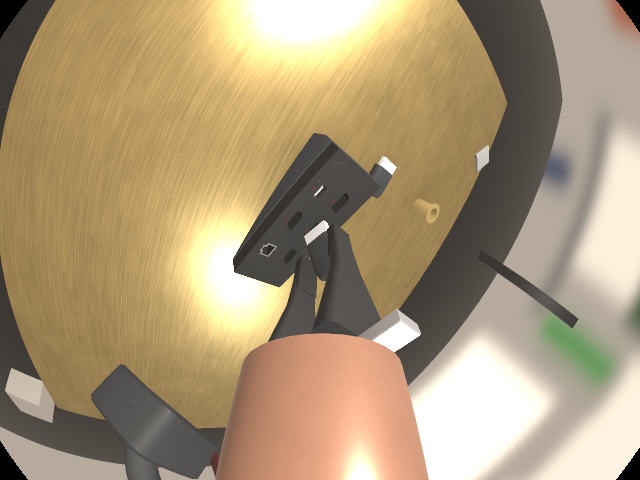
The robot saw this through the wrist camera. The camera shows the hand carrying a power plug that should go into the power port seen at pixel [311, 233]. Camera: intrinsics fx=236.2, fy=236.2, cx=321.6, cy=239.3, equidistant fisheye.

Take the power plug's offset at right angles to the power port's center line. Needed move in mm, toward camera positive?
-6.6 mm
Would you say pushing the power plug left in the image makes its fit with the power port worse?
No
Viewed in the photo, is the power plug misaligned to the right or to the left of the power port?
Right
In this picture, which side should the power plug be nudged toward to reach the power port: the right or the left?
It should be nudged toward the left.
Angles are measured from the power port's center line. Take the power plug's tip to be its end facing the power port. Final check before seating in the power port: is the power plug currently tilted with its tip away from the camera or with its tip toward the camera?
It is tilted with its tip 12.9° toward the camera.
